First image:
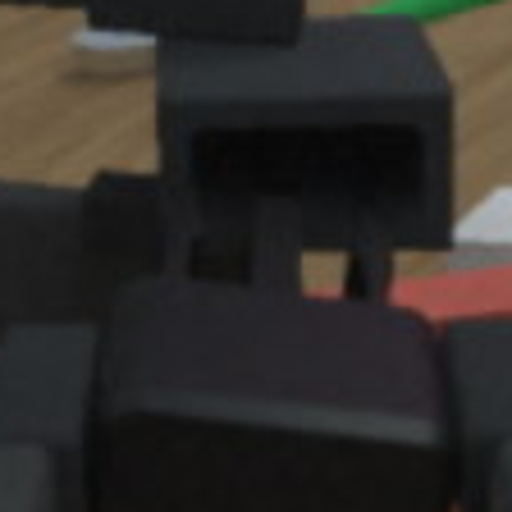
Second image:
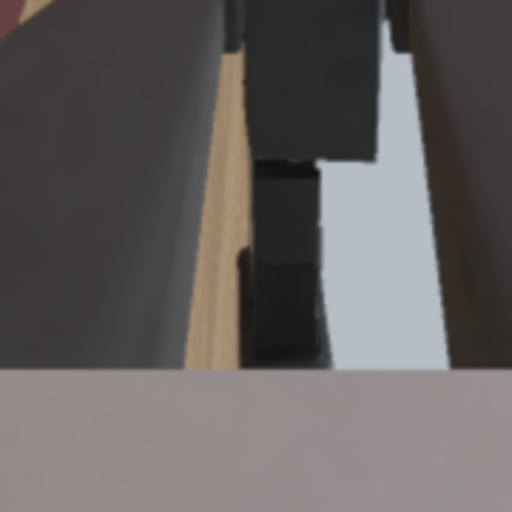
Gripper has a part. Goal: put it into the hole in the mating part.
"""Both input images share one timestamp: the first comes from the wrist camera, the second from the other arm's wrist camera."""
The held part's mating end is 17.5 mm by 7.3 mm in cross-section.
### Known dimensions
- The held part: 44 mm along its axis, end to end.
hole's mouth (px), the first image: (306, 176)
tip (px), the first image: (269, 238)
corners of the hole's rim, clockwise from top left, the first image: (188, 128), (424, 122), (423, 222), (190, 229)
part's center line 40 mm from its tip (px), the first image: (272, 459)
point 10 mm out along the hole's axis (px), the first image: (315, 213)
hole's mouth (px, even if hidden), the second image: (321, 93)
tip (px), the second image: (283, 133)
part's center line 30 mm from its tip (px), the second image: (281, 337)
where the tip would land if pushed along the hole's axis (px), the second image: (282, 110)
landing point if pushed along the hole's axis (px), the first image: (267, 226)
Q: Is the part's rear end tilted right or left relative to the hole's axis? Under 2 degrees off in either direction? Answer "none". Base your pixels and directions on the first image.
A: left
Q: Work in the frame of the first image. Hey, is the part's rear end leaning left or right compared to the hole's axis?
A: left
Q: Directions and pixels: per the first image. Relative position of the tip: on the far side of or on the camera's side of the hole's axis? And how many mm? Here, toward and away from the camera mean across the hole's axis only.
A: far side, 3.5 mm
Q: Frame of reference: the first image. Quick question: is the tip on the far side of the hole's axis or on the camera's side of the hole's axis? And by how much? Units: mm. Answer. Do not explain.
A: far side, 3.5 mm
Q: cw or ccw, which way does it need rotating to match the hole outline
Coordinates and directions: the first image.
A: ccw
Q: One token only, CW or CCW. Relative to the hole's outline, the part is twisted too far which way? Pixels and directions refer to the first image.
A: CW
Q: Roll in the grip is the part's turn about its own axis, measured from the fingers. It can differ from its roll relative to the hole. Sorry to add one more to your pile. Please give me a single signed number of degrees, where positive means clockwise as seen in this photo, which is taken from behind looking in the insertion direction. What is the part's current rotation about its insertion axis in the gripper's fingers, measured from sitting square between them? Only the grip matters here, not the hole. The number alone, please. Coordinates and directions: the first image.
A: 8
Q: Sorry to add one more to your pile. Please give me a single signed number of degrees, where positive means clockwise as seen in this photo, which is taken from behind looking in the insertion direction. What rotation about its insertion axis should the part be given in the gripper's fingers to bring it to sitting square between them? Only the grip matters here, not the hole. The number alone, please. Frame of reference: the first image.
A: -8
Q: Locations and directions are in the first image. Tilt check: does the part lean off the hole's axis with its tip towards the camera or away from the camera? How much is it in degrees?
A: towards, 1 degree
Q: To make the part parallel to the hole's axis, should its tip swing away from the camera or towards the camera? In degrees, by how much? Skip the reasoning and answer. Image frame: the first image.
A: away, 1 degree
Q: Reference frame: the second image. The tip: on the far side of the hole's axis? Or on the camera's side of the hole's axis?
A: camera's side
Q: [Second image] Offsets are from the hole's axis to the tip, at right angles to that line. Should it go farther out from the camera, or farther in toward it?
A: Farther out from the camera, 2.8 mm.
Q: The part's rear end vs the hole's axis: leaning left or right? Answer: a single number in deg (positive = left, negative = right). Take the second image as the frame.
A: 2
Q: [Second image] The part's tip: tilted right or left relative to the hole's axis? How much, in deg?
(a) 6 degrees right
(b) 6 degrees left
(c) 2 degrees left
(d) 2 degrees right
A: d
